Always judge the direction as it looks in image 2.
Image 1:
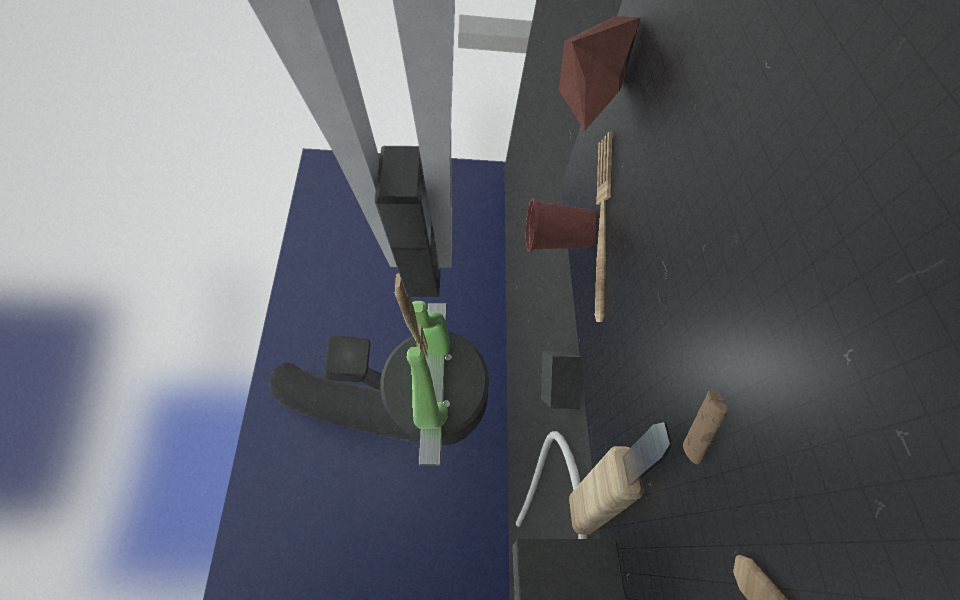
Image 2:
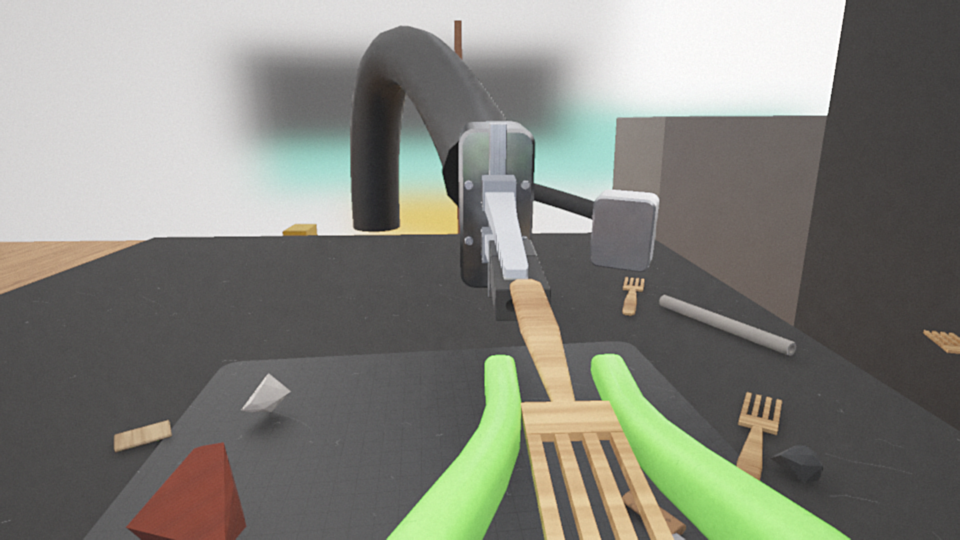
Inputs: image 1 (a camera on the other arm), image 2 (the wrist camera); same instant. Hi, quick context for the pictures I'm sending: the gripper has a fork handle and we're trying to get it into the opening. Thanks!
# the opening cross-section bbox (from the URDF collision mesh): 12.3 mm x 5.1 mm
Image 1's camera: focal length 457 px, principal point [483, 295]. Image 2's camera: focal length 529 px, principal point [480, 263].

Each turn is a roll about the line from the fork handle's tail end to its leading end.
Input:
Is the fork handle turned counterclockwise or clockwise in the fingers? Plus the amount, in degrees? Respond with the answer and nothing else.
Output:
0°
